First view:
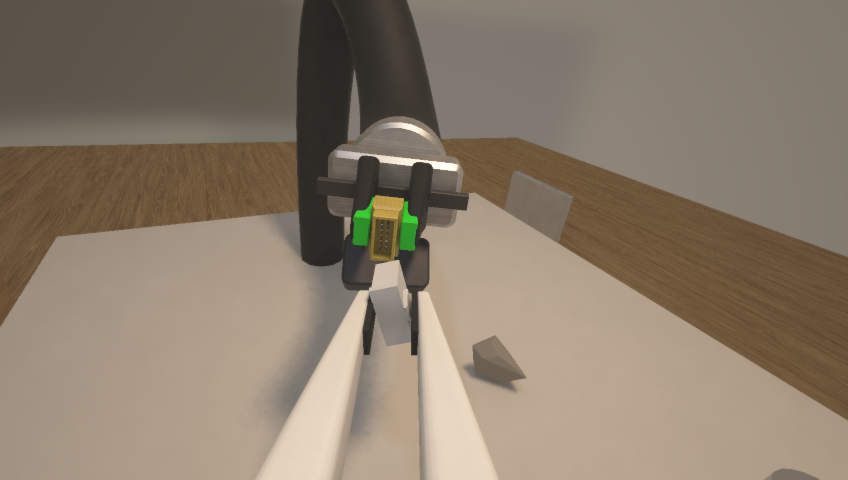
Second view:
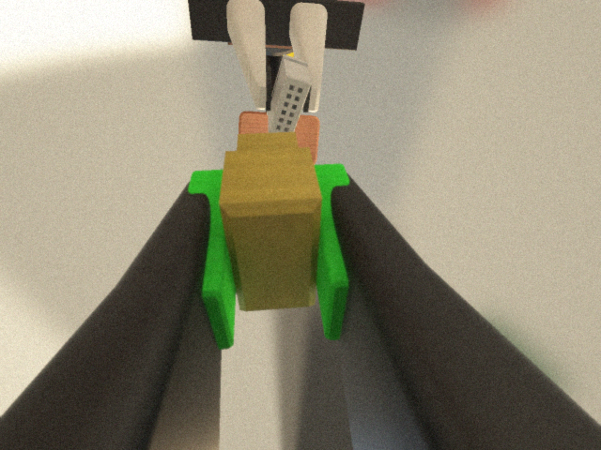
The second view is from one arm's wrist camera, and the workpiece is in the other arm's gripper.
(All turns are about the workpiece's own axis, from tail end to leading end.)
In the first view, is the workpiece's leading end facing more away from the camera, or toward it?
away
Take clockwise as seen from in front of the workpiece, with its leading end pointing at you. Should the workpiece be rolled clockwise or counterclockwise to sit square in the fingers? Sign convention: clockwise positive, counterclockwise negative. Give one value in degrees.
-14.5
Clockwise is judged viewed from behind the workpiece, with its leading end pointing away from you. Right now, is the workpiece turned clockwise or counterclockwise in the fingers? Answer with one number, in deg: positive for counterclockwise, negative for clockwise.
+14.5
